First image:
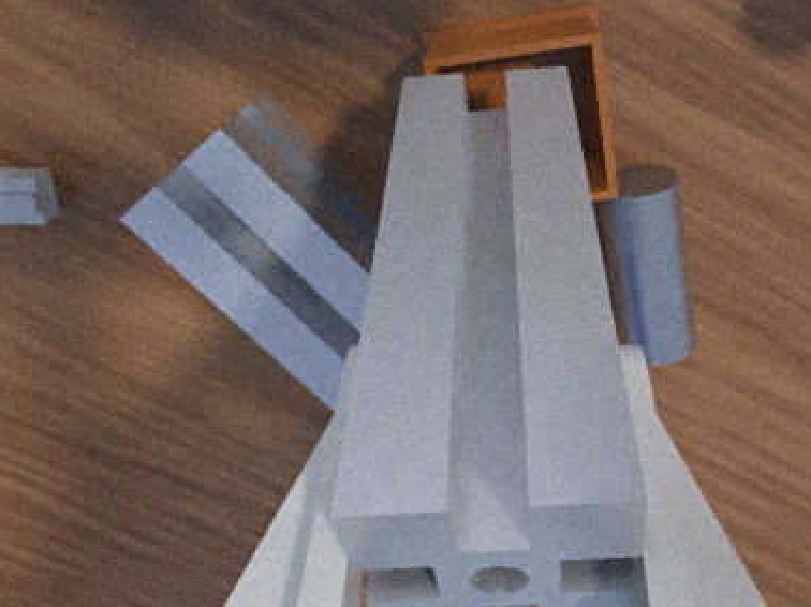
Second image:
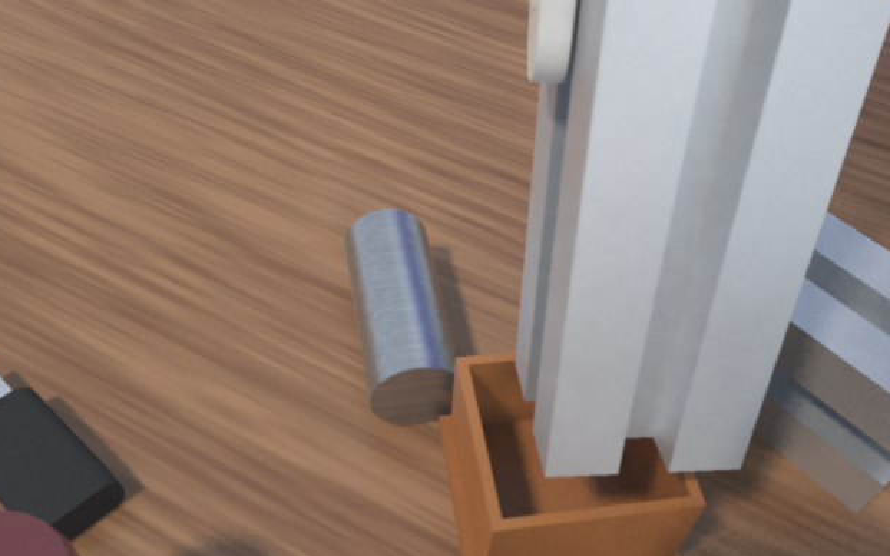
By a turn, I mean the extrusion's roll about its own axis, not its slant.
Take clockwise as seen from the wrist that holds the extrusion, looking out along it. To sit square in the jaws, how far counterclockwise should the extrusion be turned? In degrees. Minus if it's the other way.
-4.2
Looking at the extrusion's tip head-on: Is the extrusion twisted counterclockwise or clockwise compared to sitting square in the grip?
clockwise
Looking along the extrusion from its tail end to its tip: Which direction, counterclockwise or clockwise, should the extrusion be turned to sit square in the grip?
clockwise
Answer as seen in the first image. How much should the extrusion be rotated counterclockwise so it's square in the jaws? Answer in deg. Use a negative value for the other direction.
-4.2
